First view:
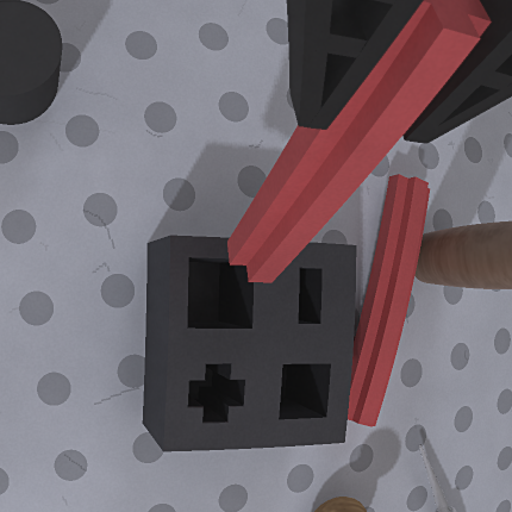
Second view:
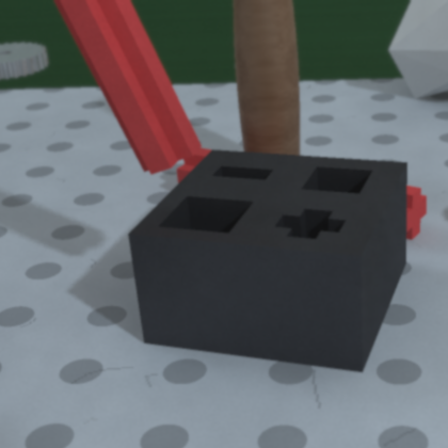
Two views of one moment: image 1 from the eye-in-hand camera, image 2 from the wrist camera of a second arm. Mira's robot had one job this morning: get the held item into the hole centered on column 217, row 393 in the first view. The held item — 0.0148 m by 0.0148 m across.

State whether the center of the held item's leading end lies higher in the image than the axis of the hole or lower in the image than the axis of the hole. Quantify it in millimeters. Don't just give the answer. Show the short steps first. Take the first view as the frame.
Leading end at (256, 254), hole at (217, 393)
Gap along the axis ≈ 11.8 mm
Pushed straight in, it lands at (240, 256)
Its miss has a component of 139.8 px toward the top of the picture
Scale that way ≈ 3.78 px/mm
Offset = 139.8 / 3.78 = 37.0 mm
Answer: 37.0 mm higher

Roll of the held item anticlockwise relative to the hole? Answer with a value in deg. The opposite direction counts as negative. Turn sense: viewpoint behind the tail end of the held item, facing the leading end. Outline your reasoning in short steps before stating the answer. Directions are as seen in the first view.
Across its leading end, its midline runs from (228, 253) to (284, 255)
Matched to the hole, that would run from (228, 253) to (284, 255)
So it's rolled about 0°
Answer: 0

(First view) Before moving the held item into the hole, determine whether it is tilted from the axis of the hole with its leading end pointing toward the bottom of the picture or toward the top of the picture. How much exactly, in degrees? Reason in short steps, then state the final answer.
Leading end at (256, 254)
50 mm back along its center line: (342, 138)
If it were straight, that would be at (365, 242)
The difference has a component of 97.6 px toward the top of the picture
At about 5.68 px/mm, that's 97.6 / 5.68 = 17.2 mm
Its tail end leans asin(17.2 / 50) = 20° that way, so its leading end points toward the bottom of the picture
Answer: 20 degrees down

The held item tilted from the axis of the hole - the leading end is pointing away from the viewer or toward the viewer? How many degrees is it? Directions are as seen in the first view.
7 degrees away

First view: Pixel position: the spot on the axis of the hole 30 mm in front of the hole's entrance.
(258, 419)

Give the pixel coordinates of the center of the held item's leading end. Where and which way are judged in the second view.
(172, 159)

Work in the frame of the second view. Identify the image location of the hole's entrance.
(310, 222)

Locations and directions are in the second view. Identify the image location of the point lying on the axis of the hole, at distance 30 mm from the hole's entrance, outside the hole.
(304, 102)

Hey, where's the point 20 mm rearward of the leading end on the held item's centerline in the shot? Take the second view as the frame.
(136, 86)

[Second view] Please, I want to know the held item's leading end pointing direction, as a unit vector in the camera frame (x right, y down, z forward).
[0.40, 0.84, 0.36]

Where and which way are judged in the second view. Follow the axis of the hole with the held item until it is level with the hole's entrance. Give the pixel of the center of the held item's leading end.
(177, 202)

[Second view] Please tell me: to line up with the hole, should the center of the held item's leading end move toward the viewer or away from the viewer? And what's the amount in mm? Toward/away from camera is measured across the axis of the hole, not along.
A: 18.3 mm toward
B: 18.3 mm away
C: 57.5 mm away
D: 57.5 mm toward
A

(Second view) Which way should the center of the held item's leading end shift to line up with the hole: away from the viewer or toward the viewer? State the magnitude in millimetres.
18.3 mm toward
